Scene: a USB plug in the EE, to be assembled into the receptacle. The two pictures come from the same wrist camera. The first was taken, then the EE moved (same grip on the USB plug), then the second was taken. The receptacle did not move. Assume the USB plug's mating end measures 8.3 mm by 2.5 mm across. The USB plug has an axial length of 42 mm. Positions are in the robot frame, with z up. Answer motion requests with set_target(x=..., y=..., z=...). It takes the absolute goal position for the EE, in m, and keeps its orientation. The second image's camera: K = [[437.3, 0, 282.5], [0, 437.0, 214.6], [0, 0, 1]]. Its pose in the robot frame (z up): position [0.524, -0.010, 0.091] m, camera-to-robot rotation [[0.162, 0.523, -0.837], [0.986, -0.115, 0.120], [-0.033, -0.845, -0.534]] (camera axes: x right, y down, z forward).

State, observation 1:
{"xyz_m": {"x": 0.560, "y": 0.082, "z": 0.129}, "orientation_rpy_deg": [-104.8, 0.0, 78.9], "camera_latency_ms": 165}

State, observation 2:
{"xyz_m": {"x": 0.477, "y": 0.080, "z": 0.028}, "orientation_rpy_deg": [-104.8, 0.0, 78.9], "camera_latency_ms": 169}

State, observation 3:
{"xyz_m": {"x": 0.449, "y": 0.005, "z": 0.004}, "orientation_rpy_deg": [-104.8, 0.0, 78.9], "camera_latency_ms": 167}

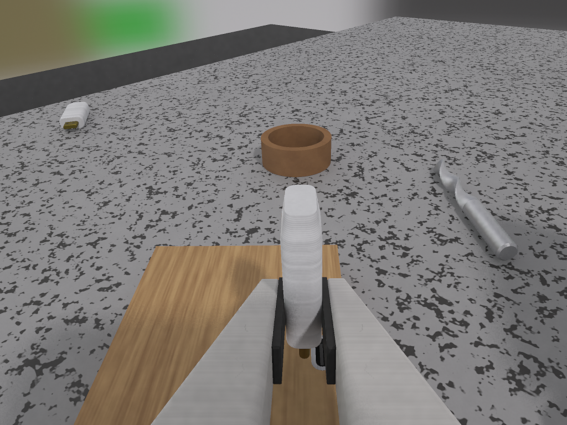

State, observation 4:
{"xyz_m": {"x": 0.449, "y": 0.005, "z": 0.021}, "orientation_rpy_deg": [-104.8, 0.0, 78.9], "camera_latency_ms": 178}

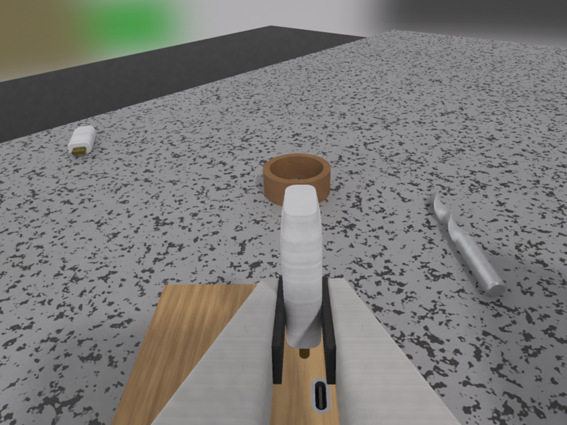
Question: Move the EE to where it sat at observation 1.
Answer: set_target(x=0.560, y=0.082, z=0.129)
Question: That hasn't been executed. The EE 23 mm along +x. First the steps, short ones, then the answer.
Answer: Now at {"x": 0.449, "y": 0.005, "z": 0.021}
Move by {"x": 0.023, "y": 0.000, "z": 0.000}
x: 0.449 + 0.023 = 0.472
y: 0.005 + 0.000 = 0.005
z: 0.021 + 0.000 = 0.021
=> set_target(x=0.472, y=0.005, z=0.021)
